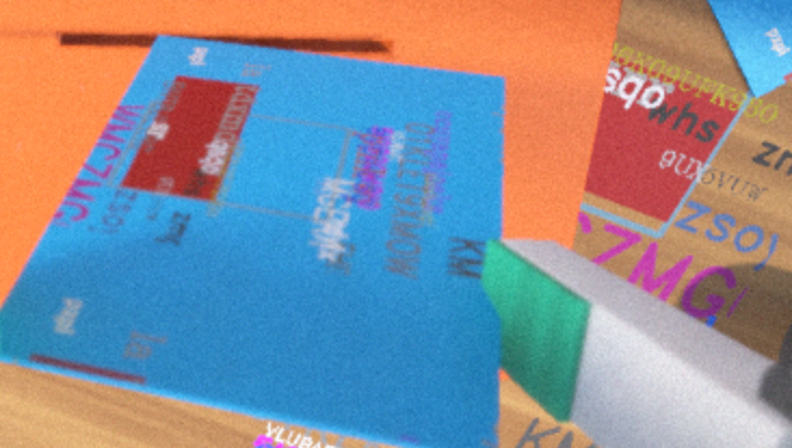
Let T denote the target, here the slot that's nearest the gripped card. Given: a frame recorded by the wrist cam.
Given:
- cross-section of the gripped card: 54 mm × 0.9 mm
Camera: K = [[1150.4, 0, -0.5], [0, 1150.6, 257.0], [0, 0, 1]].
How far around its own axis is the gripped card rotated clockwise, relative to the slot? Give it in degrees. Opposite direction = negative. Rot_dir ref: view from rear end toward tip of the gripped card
1
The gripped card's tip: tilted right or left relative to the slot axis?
right
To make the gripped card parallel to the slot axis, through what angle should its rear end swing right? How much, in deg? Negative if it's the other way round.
15
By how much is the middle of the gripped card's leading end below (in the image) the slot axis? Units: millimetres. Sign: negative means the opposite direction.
0.5
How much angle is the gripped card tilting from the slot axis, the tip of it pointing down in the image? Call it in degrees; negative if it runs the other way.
-13
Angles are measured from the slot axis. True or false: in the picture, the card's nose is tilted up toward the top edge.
True
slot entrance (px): x=224, y=43
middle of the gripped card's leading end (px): x=324, y=57
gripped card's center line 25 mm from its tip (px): x=302, y=130
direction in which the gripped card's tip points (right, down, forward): [0.34, -0.55, 0.76]
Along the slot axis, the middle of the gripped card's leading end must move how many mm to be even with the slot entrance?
Unclear when looking along the axis: probably 2 to 23 mm. A look from the side would help.
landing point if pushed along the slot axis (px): x=317, y=48
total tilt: 20°
